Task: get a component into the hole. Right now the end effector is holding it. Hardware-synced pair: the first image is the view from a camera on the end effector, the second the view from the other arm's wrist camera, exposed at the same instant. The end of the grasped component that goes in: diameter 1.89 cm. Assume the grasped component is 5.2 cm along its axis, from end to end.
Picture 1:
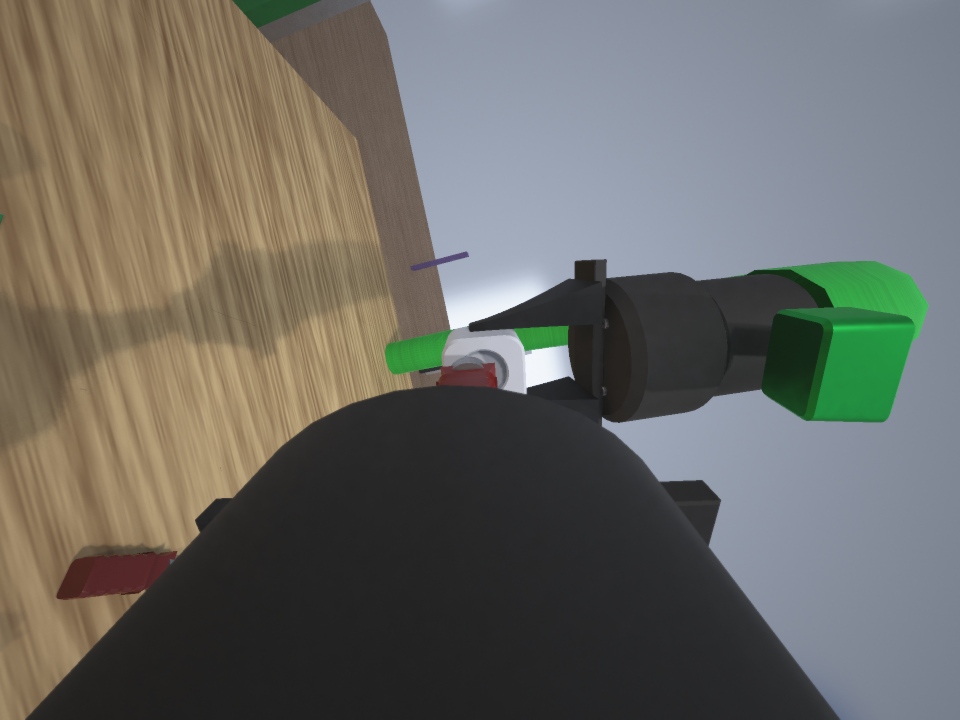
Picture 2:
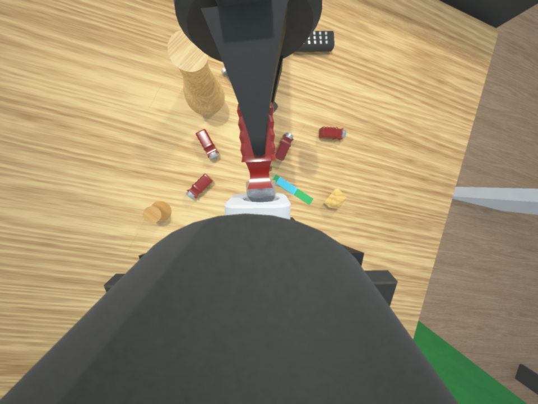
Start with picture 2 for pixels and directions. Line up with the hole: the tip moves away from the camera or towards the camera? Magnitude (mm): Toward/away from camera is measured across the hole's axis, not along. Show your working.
Picture 2: tip at [261, 195], hole at [261, 198]
Picture 1: tip at [469, 375], hole at [483, 374]
Let g be the gap along the axis, d the offset away from picture 2's camera, and s the offset to the right in picture 2
s ≈ 0.1 mm
In picture 2 it looks 1.8 mm out along the axis: 0.98 g + 0.2 d = 1.8
In picture 1 it looks -6.1 mm across the axis (right is positive): -1.0 d - 0.05 s = -6.1
Solving: g = 0.6 mm, d = 6.1 mm
=> Towards, 6.1 mm
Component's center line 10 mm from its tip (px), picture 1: [468, 385]
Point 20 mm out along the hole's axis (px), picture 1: [484, 391]
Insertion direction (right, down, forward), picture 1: [0.00, -0.28, 0.96]
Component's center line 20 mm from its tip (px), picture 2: [259, 163]
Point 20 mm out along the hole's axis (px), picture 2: [260, 164]
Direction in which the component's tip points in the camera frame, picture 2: [0.06, 0.98, 0.21]
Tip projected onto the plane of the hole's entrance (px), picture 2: [261, 196]
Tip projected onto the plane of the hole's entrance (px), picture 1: [469, 375]
